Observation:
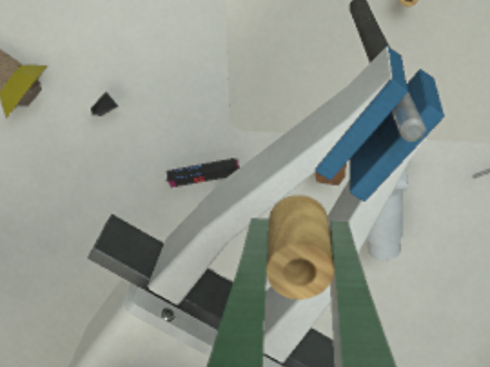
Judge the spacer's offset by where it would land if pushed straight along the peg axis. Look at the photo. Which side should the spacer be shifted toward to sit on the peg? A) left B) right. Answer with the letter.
B
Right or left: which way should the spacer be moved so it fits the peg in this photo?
right
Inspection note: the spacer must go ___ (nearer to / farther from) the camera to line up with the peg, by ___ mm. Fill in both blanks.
Nearer to, 6.8 mm
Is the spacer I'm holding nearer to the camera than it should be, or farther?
It's farther than it should be.
